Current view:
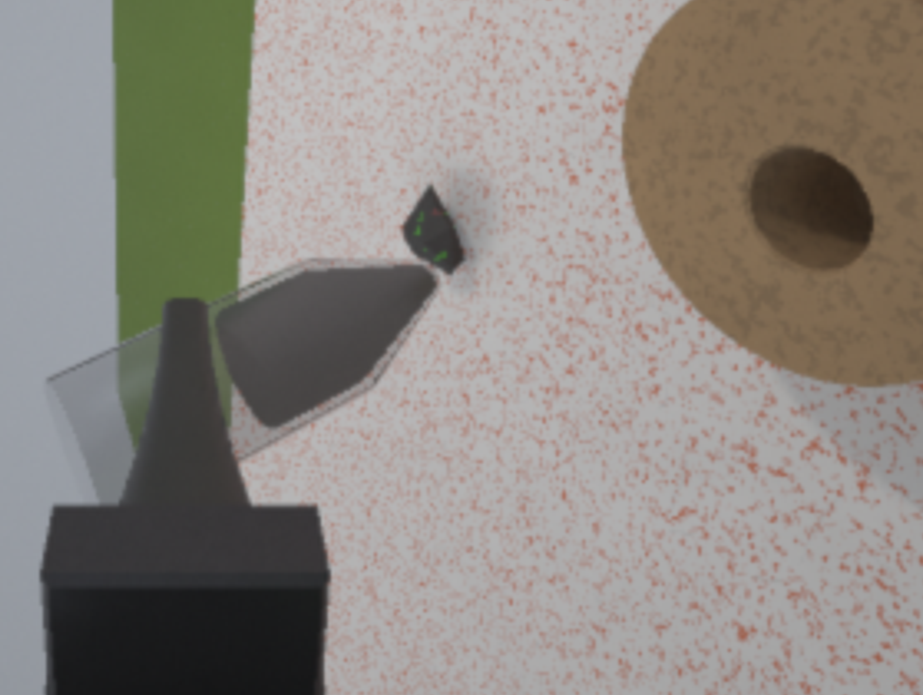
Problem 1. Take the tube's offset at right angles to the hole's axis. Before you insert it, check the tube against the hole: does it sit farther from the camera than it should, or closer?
Farther
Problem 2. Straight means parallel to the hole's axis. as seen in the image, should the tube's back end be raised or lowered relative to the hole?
it should be raised.
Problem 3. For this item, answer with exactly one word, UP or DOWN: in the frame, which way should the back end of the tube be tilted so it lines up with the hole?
UP
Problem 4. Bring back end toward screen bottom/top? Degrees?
Toward screen top, 14°
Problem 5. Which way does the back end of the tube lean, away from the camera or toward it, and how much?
Toward the camera, 3 degrees.
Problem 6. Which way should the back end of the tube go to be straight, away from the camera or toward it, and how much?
Away from the camera, 3 degrees.
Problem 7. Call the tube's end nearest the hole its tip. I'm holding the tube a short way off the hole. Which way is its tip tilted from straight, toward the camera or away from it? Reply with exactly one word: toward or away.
away
